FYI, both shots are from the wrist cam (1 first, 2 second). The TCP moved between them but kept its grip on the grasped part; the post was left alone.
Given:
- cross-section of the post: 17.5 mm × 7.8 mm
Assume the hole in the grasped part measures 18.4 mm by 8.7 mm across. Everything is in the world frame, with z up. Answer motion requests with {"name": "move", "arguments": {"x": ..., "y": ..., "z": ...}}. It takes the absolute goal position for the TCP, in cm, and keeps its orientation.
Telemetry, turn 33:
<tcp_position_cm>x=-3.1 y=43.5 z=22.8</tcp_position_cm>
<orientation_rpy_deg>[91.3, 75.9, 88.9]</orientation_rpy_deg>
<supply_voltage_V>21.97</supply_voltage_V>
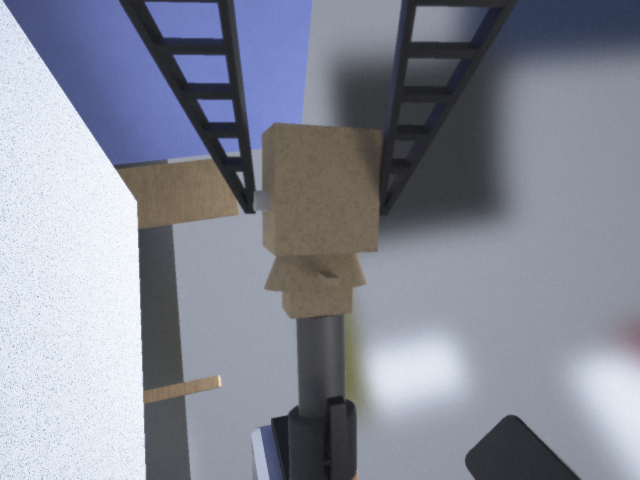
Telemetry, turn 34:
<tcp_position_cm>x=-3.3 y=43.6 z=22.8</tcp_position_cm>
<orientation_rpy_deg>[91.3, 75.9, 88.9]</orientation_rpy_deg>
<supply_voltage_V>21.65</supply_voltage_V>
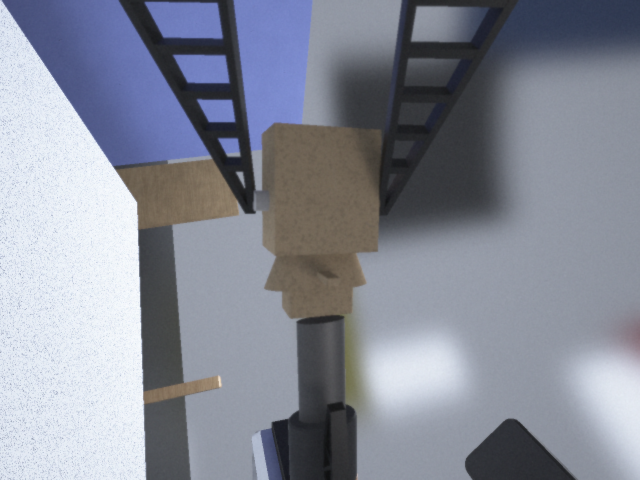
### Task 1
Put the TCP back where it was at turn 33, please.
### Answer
{"name": "move", "arguments": {"x": -3.1, "y": 43.5, "z": 22.8}}
